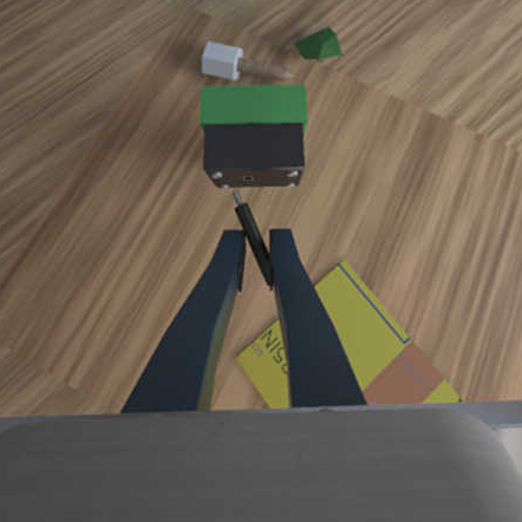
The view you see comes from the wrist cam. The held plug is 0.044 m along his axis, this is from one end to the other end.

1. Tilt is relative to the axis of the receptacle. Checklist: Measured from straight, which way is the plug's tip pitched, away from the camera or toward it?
The tip is pitched 10° toward the camera.

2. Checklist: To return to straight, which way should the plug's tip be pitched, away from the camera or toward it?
The tip should be pitched 10° away from the camera.

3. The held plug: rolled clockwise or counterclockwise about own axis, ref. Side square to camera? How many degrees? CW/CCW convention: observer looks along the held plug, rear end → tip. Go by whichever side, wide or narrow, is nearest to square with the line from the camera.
Can't tell exactly from this view: somewhere between 18 deg clockwise and 13 deg counterclockwise. A closer look or another angle would help.

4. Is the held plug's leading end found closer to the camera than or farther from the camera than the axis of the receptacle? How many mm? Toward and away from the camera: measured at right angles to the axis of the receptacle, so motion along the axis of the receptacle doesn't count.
Unclear from this view: somewhere between 11 mm closer and 1 mm farther. A closer look or another angle would help.

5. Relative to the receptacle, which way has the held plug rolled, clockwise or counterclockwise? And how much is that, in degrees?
Can't tell exactly from this view: probably between 11 deg clockwise and 20 deg counterclockwise. A closer look or another angle would help.

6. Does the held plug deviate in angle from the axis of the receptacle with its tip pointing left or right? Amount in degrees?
Left, 24 deg

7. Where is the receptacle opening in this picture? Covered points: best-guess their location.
(248, 178)

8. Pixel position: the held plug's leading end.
(234, 191)

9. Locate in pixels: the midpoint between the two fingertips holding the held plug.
(257, 239)

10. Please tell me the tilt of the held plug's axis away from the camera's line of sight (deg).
88 deg

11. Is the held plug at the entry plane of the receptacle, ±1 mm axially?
No

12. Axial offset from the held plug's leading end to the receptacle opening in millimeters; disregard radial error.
8 mm

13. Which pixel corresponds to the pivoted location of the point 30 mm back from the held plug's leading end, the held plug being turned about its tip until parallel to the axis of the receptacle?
(233, 258)

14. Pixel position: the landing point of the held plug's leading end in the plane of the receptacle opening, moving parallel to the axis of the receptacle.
(234, 174)

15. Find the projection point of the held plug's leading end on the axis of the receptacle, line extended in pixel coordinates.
(248, 194)
